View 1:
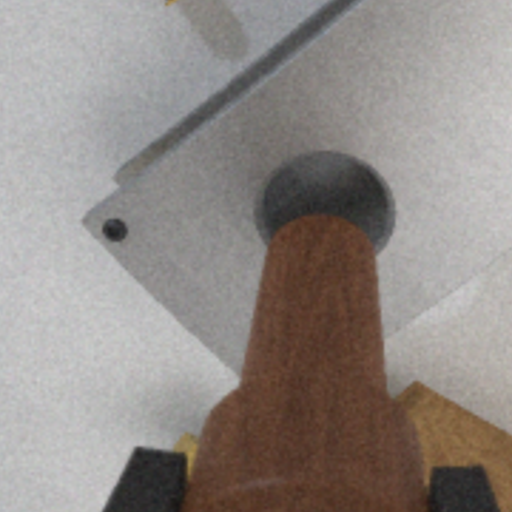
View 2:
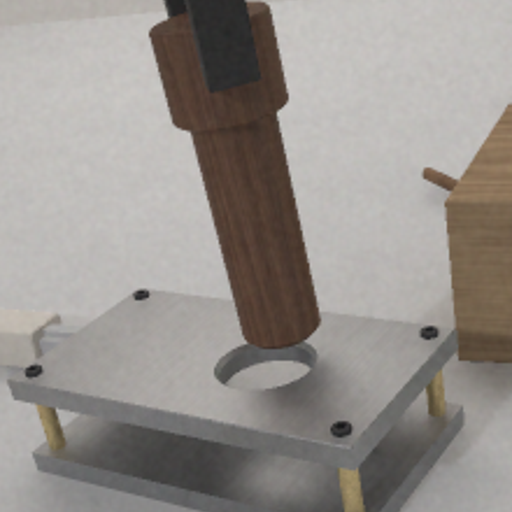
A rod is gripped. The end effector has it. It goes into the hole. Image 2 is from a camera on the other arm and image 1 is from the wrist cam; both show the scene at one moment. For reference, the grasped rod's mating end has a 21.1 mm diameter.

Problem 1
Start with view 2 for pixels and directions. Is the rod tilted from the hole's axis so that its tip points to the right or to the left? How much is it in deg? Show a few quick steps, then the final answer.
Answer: Tip at (283, 333)
50 mm back along its center line: (240, 152)
If it were straight, that would be at (250, 150)
The difference has a component of 9.6 px to the left
At about 4.14 px/mm, that's 9.6 / 4.14 = 2.3 mm
Its back end leans asin(2.3 / 50) = 3° that way, so its tip points to the right
So: right, 3°

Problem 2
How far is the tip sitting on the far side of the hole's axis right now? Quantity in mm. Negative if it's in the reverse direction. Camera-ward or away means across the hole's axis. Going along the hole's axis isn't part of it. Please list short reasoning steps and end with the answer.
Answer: View 2: tip at (283, 333), hole at (265, 363)
View 1: tip at (320, 258), hole at (324, 214)
Let g be the gap along the axis, d the offset away from view 2's camera, and s the offset to the right in view 2
s ≈ 6.1 mm
In view 2 it looks 6.9 mm out along the axis: 0.88 g + 0.47 d - 0.01 s = 6.9
In view 1 it looks -0.1 mm across the axis (right is positive): 0.99 d - 0.14 s = -0.1
Solving: g = 7.5 mm, d = 0.8 mm
So: +0.8
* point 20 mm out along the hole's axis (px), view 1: (320, 262)
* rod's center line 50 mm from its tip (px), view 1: (312, 409)
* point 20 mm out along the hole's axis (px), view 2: (252, 296)
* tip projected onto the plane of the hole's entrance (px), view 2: (287, 357)
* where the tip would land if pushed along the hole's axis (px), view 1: (322, 241)

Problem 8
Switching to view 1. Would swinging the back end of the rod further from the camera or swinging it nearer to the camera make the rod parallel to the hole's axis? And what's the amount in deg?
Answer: further, 3°

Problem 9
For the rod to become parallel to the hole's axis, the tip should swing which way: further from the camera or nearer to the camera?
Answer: nearer
